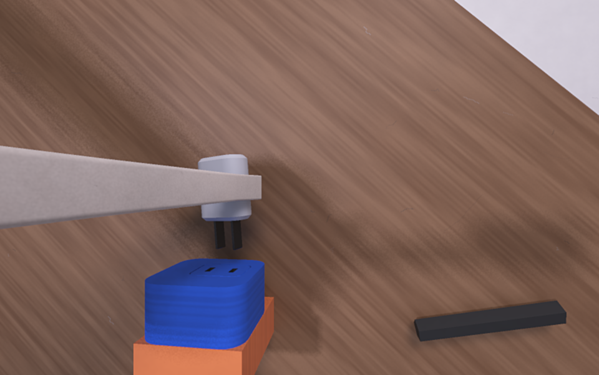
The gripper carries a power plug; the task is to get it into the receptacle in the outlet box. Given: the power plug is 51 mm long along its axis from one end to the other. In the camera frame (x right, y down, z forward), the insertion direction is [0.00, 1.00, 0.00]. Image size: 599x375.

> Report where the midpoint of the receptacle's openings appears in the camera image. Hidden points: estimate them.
(221, 269)
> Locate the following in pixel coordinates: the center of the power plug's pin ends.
(229, 248)
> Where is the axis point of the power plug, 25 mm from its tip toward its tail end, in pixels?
(225, 204)
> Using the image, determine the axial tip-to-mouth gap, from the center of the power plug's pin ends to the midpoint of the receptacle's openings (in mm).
9.1
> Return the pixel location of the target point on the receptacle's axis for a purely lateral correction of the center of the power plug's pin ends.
(221, 252)
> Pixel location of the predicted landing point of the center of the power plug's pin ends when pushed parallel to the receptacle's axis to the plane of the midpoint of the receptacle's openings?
(229, 264)
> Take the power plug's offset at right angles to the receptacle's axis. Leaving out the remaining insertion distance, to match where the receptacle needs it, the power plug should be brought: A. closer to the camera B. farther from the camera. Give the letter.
A
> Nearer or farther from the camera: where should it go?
nearer
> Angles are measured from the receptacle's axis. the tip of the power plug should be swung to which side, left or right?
left
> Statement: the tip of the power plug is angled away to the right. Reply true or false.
true
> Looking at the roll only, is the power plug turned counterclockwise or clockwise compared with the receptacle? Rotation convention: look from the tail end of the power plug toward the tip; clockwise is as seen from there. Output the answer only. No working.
clockwise
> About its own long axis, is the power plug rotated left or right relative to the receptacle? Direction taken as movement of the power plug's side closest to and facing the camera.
left
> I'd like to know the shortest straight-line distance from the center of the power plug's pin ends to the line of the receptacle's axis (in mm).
10.4
